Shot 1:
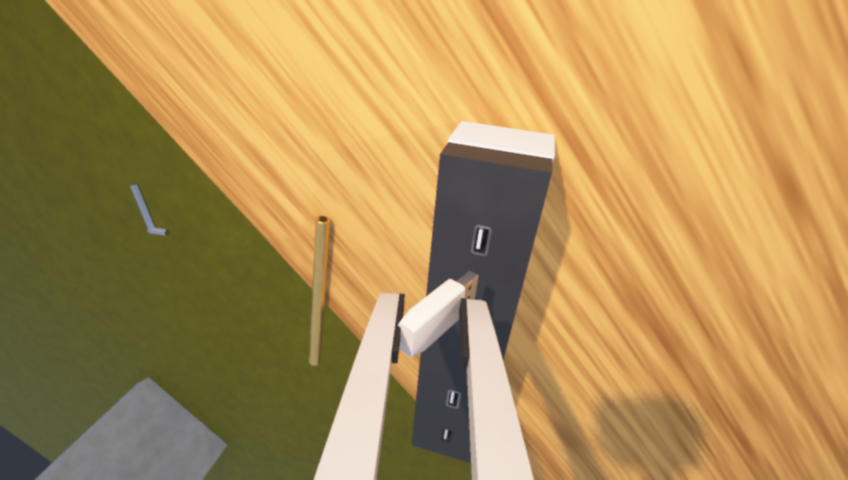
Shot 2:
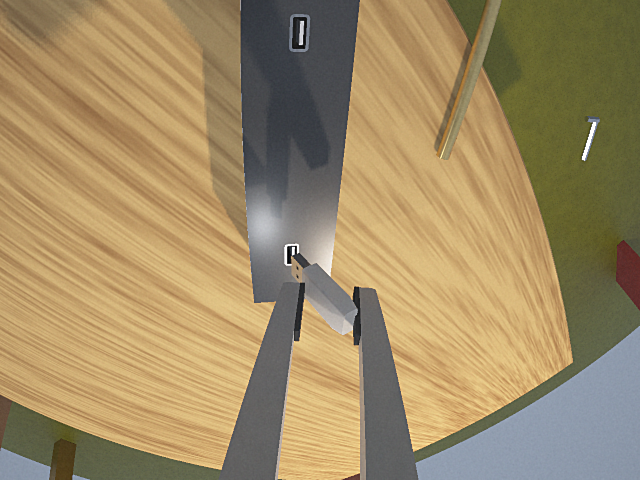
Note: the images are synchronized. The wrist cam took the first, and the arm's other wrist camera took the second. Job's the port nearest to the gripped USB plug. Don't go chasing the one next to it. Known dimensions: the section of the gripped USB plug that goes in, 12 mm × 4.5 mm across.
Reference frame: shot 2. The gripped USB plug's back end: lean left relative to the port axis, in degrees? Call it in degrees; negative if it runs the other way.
-24
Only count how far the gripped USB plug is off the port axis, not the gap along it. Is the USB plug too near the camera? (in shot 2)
Yes
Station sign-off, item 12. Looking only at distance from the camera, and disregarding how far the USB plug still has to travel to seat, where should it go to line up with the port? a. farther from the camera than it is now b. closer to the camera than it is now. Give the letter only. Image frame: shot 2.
a
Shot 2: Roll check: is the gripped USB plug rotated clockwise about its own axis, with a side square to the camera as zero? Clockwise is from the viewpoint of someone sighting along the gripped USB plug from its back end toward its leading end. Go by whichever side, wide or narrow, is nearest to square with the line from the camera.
yes
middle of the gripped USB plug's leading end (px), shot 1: [472, 283]
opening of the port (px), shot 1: [481, 240]
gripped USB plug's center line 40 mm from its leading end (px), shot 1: [409, 337]
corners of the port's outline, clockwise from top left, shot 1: [477, 227], [489, 229], [484, 254], [473, 251]
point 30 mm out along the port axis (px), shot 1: [469, 280]
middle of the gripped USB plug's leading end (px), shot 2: [295, 263]
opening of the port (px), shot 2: [291, 254]
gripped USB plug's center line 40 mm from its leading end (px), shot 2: [346, 319]
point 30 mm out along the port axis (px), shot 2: [299, 297]
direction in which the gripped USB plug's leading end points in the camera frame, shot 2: [-0.56, -0.52, 0.64]
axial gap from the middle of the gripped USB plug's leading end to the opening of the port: 18 mm
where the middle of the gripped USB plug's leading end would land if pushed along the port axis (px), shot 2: [290, 239]
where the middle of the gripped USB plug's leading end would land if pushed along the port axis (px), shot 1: [479, 260]
